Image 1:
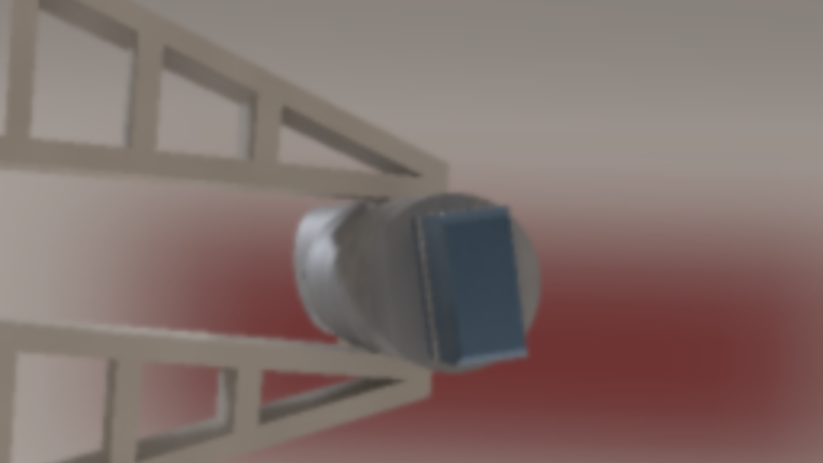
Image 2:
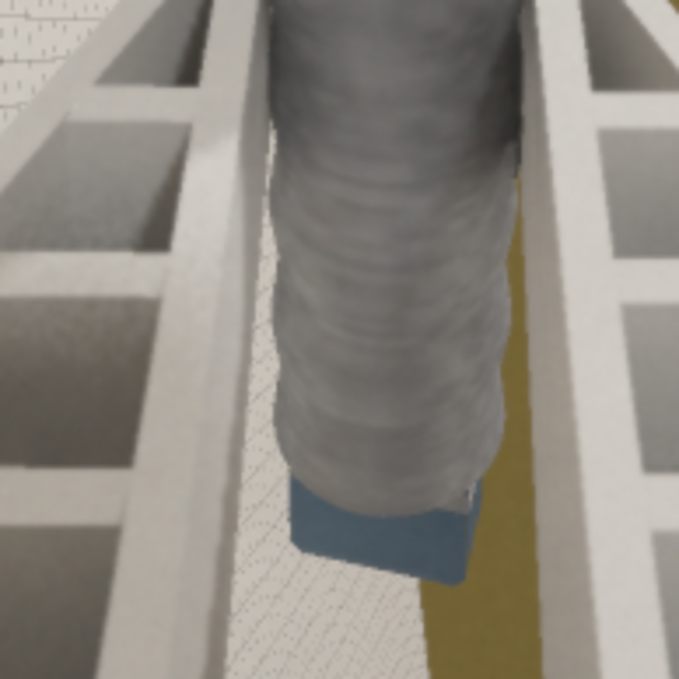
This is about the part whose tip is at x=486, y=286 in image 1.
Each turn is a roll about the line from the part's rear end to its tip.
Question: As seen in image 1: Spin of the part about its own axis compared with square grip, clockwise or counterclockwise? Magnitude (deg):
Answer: counterclockwise, 13 deg
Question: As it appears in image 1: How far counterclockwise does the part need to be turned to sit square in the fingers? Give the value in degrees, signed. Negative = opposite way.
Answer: -13
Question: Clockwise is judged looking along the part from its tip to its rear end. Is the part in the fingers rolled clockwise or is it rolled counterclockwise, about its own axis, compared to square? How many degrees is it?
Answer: counterclockwise, 13 deg
